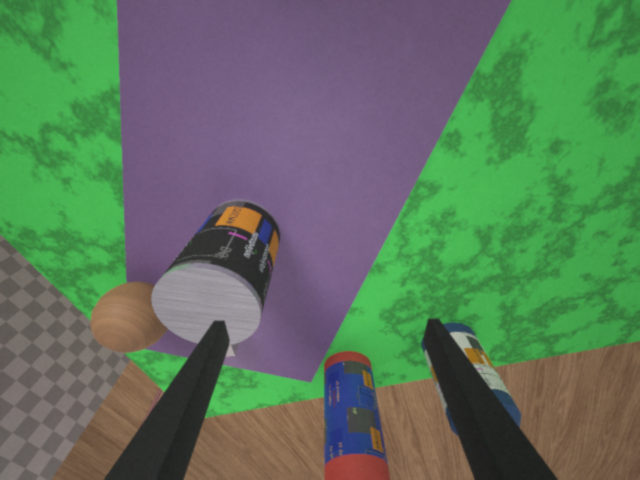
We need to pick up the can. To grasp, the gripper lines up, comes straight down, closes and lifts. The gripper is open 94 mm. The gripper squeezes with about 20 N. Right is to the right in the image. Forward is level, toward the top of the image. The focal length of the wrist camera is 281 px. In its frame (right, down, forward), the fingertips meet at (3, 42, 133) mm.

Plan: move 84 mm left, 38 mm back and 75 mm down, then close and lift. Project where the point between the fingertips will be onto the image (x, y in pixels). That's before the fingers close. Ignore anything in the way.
(216, 286)

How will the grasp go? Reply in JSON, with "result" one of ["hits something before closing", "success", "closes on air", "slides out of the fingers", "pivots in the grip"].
{"result": "success"}

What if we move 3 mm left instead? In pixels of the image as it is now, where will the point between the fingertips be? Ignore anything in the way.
(320, 329)

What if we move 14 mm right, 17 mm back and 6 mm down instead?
(352, 343)

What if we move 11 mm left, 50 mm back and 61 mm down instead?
(309, 312)

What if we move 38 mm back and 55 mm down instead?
(324, 305)

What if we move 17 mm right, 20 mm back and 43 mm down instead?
(350, 298)

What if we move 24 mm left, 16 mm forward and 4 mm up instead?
(271, 309)

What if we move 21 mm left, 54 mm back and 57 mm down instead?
(296, 320)

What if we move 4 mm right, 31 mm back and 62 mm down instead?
(329, 292)
